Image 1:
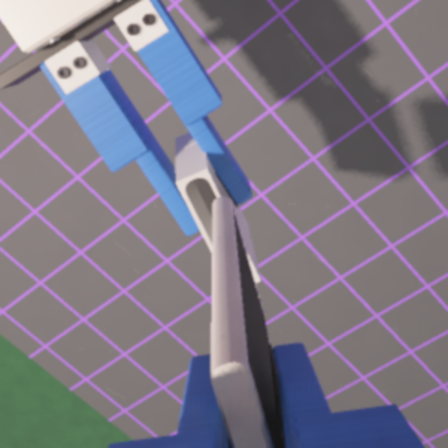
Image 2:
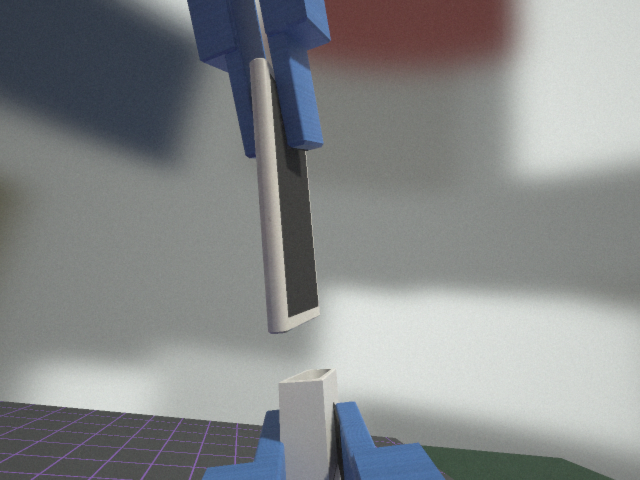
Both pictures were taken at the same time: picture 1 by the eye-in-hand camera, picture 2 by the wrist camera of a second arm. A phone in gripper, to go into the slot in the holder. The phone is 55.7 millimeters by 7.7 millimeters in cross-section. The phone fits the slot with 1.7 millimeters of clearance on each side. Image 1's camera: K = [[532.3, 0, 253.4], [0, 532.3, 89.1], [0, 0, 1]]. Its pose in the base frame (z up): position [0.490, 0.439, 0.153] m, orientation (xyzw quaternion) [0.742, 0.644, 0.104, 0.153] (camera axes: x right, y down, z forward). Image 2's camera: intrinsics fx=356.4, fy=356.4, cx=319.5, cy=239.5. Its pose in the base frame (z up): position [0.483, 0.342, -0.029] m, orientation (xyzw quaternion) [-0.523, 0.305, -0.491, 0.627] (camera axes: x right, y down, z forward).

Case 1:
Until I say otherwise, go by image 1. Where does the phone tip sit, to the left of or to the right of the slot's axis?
Right
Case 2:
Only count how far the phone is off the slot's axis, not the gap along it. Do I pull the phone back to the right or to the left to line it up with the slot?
left
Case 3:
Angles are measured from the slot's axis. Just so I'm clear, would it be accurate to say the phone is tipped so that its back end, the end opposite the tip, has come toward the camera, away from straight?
Yes
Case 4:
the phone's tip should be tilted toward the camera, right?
yes
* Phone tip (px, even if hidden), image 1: (239, 259)
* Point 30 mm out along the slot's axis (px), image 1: (227, 276)
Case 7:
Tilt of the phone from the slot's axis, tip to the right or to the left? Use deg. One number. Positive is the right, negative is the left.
2
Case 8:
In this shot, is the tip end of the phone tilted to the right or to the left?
It's tilted to the right.
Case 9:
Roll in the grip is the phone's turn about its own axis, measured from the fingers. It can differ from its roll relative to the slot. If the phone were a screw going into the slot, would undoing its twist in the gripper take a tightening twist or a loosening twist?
It would take a tightening twist of 10 degrees.
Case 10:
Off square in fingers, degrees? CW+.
-10°
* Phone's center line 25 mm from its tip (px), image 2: (293, 265)
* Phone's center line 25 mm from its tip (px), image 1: (242, 290)
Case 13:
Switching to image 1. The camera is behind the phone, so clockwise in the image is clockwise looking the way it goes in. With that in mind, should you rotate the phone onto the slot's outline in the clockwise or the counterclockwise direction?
Rotate it in the counterclockwise direction.
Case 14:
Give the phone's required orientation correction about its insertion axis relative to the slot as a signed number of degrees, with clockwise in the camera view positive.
-8°
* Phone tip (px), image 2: (298, 323)
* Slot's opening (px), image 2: (313, 373)
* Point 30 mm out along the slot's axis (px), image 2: (308, 300)
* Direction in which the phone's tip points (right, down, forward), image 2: [0.09, 0.99, -0.11]
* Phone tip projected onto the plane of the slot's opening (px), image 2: (300, 374)
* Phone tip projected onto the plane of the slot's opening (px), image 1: (233, 232)
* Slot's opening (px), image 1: (220, 233)
